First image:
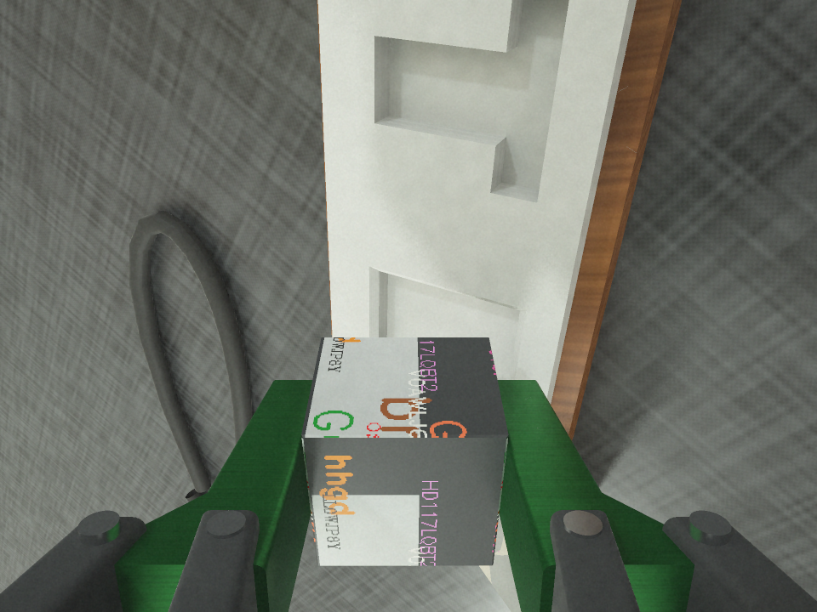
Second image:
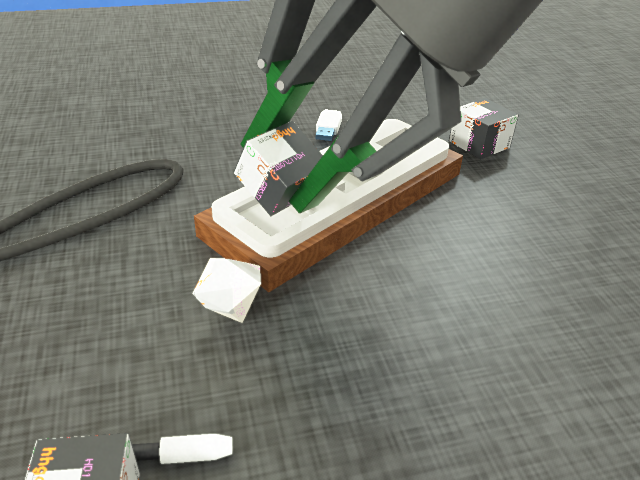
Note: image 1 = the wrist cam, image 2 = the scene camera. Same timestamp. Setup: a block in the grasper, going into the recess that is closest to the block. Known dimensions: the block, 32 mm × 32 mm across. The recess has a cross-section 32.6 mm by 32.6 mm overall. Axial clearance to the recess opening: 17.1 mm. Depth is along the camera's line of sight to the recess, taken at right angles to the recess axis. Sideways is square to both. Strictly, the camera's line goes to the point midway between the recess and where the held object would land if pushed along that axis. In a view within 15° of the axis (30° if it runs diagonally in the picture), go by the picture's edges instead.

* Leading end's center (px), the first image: (405, 400)
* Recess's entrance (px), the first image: (438, 354)
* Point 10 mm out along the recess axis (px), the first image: (419, 379)
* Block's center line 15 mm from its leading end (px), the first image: (405, 453)
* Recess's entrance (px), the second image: (274, 208)
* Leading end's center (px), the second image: (273, 183)
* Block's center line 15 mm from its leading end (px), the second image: (282, 166)
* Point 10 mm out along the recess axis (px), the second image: (274, 193)
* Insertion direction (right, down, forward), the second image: [-0.03, 0.78, 0.62]
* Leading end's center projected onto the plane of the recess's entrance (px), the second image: (274, 208)
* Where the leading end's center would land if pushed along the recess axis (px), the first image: (439, 355)
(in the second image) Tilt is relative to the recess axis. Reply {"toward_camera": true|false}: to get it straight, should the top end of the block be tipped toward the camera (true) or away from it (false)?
{"toward_camera": false}
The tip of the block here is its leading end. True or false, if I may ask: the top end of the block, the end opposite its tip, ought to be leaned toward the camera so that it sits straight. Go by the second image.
False
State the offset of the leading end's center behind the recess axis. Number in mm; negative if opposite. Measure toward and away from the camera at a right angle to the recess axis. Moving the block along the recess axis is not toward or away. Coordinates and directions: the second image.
-0.2
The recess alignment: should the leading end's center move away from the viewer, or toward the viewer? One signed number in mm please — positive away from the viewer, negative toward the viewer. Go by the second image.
0.2
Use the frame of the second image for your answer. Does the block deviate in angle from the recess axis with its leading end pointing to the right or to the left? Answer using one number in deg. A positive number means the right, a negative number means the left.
-18.1
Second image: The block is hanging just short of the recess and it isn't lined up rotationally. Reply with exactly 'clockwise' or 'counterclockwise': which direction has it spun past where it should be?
counterclockwise
